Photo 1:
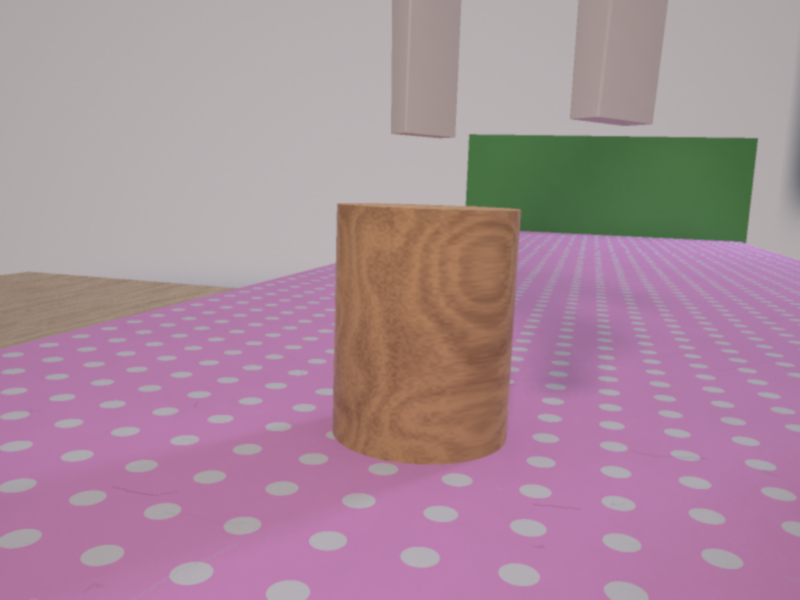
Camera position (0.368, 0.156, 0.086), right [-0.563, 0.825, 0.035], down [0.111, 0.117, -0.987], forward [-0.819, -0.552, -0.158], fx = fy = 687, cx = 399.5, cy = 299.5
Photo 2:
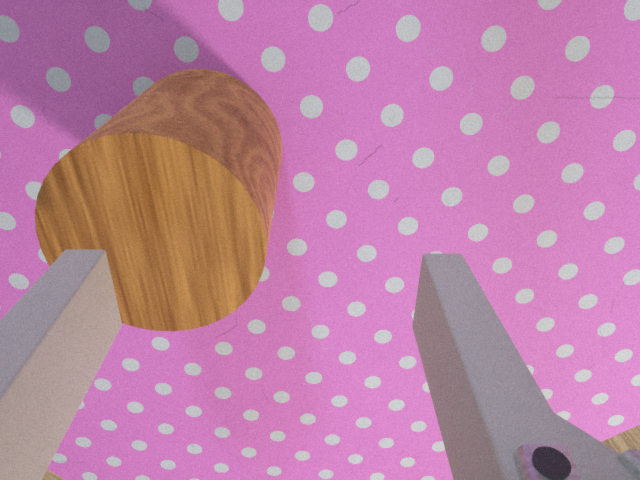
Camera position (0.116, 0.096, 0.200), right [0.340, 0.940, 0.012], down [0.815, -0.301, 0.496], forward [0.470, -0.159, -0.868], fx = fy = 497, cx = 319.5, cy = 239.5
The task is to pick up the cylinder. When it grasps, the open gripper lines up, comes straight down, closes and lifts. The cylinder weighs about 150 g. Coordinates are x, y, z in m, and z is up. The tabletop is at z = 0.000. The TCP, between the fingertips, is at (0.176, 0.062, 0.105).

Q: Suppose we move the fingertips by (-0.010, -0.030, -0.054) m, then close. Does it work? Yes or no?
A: Yes
